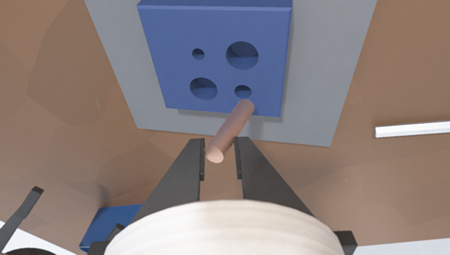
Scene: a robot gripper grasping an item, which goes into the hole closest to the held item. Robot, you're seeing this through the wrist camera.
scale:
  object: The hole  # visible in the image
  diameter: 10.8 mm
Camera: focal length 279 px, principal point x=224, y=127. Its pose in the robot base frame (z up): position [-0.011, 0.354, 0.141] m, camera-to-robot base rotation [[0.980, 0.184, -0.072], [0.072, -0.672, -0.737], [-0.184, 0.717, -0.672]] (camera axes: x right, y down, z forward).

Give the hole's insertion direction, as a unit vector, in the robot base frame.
[0.00, 0.00, -1.00]
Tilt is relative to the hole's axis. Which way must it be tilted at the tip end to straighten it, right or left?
left
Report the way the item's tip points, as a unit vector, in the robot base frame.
[0.24, -0.14, -0.96]
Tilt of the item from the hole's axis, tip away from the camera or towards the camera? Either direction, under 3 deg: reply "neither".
Away
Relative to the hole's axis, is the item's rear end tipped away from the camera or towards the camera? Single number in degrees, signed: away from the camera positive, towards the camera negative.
-8
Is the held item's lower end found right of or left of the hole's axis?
Right
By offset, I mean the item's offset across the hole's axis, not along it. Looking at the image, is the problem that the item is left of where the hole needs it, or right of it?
It's right of it.
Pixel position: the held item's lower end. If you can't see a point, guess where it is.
x=246, y=106
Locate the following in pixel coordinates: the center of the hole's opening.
x=242, y=91
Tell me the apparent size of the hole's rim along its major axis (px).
17
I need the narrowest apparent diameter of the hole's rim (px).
13
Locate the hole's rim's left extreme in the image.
x=234, y=90
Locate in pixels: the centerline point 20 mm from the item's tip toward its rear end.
x=233, y=125
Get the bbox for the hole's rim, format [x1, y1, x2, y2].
[234, 84, 251, 98]
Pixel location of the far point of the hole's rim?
x=241, y=98
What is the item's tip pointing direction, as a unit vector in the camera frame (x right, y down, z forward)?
[0.40, -0.55, 0.73]
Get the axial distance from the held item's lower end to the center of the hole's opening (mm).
10
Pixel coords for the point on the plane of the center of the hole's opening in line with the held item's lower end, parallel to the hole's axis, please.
x=248, y=95
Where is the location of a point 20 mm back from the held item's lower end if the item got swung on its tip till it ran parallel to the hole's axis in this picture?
x=241, y=131
